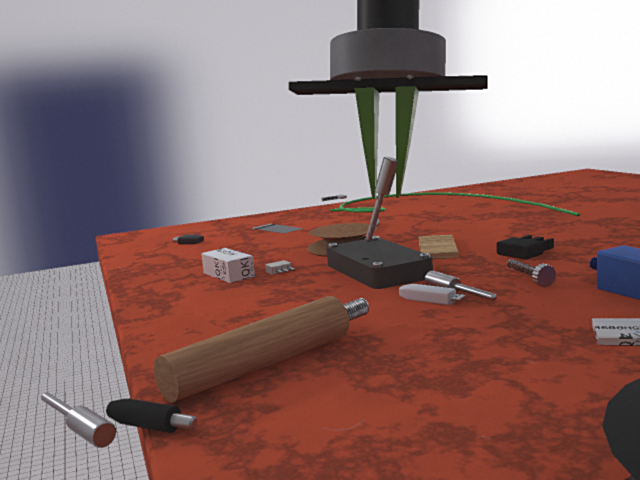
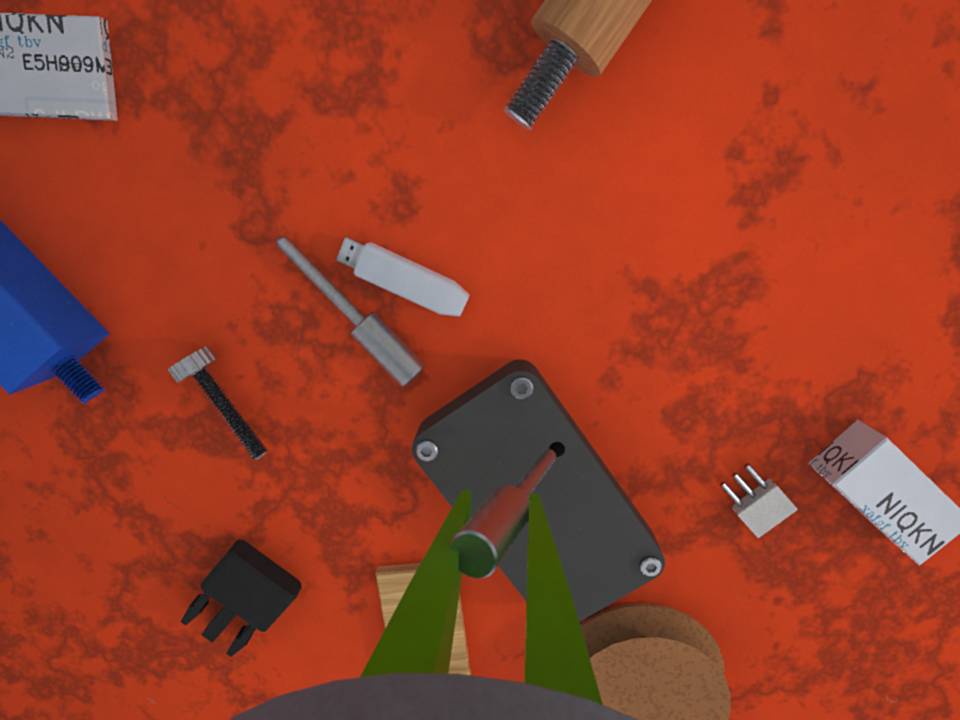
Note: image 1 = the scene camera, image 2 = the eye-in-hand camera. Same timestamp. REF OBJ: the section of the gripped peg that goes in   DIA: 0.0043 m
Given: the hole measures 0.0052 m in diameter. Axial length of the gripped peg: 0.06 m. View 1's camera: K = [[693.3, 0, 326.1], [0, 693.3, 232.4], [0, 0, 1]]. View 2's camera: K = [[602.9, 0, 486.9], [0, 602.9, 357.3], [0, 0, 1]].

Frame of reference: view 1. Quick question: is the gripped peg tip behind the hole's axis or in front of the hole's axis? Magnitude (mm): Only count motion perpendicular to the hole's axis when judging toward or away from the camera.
In front, 4.6 mm
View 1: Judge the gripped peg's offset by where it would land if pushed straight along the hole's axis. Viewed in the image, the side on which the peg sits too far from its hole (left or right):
Right
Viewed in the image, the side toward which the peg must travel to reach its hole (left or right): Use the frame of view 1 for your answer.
Left
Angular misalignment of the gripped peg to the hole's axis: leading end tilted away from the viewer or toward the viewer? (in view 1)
Away
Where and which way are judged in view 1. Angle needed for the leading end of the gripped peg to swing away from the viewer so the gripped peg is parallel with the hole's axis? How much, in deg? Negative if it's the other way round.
-5
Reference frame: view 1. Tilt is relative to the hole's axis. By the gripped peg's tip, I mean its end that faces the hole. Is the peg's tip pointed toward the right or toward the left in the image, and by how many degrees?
Toward the left, 19°
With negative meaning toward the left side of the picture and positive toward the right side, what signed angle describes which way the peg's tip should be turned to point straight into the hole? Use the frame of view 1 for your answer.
+19°
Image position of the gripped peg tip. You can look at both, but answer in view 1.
x=367, y=241
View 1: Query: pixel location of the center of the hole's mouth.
x=365, y=258
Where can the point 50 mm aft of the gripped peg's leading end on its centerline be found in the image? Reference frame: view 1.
x=387, y=172
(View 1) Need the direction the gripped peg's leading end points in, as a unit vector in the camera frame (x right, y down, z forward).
[-0.24, 0.92, 0.29]
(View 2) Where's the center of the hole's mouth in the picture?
x=556, y=449
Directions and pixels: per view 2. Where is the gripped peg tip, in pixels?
x=550, y=454
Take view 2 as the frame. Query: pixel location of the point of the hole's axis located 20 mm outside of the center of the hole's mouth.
x=562, y=477
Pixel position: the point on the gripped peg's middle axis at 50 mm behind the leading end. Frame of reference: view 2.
x=489, y=533
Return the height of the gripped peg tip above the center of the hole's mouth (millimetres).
13.3 mm
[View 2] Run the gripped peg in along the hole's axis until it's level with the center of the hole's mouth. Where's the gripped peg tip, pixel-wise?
x=547, y=437
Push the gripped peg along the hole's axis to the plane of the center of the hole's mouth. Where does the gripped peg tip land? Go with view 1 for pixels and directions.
x=369, y=260
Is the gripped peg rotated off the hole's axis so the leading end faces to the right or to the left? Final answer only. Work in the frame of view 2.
Right
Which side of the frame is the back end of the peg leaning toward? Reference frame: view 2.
Left
